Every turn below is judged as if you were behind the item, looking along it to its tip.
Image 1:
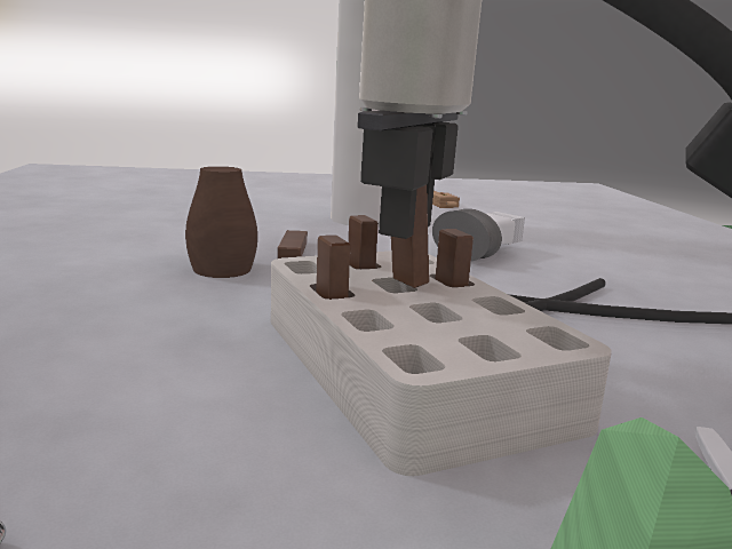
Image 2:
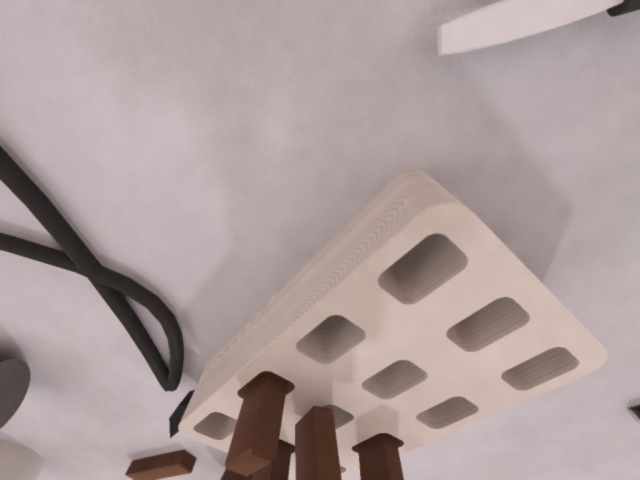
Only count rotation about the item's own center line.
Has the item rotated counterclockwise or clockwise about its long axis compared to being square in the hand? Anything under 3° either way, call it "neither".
Clockwise
